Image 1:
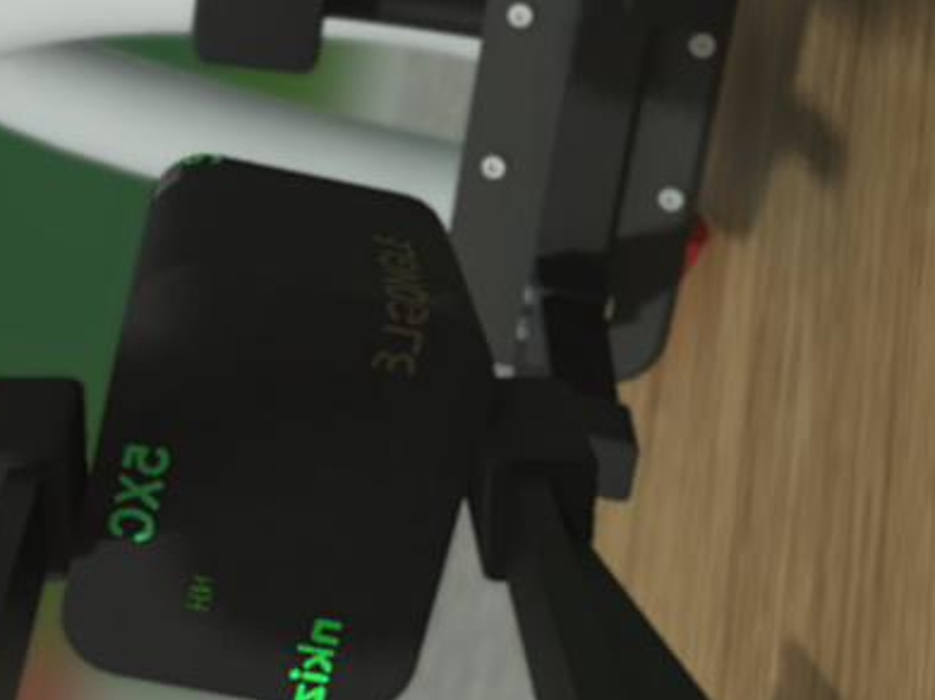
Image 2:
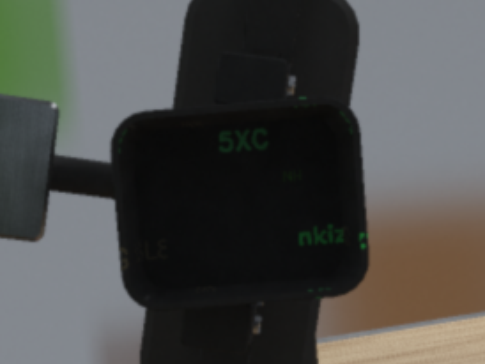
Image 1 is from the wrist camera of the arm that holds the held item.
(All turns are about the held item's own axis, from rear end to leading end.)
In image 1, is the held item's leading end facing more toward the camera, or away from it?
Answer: Away
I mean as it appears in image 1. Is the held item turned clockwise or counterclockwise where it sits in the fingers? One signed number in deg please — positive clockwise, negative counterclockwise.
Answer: 13
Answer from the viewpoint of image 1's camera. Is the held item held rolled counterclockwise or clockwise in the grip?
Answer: Clockwise
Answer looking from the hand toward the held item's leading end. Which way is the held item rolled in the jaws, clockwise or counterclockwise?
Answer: Clockwise
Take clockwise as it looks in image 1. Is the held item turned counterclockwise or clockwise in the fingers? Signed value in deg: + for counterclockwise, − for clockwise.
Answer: -13
